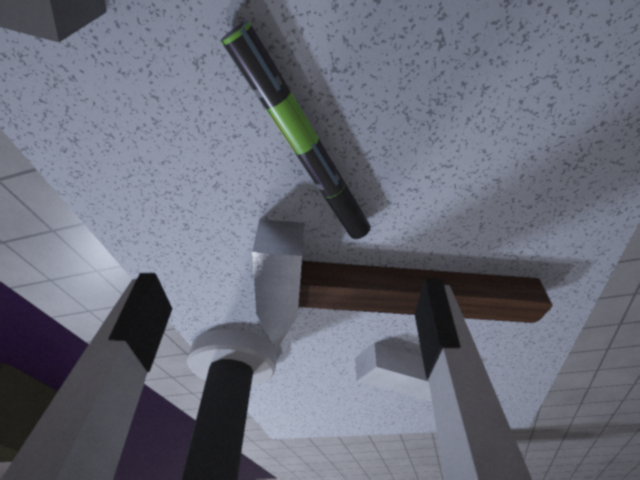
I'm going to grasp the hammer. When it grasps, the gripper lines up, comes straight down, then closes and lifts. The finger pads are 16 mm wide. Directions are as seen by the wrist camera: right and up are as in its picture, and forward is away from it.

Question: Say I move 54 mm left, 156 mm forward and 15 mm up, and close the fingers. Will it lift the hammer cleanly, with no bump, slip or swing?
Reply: No.

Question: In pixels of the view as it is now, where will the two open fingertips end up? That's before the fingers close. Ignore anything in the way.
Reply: [180, 241] and [288, 243]

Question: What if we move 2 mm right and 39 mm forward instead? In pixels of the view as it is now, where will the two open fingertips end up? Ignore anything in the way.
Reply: [208, 277] and [398, 281]

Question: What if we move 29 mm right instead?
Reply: [259, 291] and [513, 296]
